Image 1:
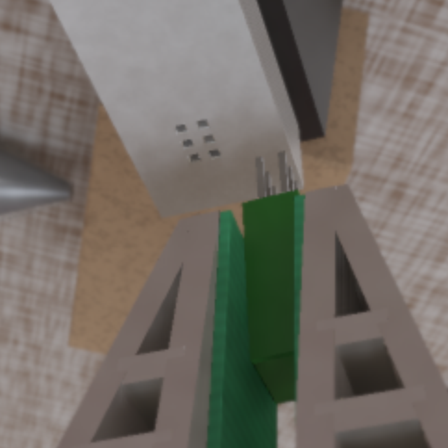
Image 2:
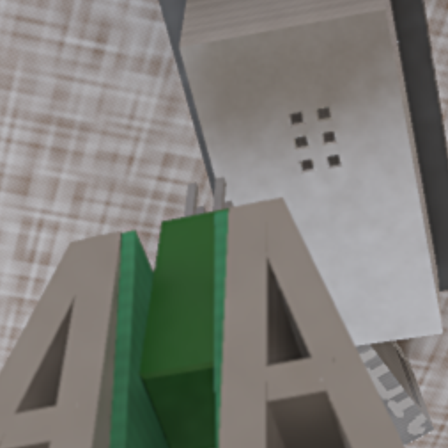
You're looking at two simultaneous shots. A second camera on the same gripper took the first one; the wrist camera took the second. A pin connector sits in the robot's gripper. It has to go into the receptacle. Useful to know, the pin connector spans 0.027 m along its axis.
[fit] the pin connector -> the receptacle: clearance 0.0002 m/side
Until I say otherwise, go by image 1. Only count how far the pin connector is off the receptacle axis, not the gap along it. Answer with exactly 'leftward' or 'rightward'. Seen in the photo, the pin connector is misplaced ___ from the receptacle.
rightward
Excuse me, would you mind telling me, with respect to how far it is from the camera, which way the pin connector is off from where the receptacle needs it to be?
Too near the camera
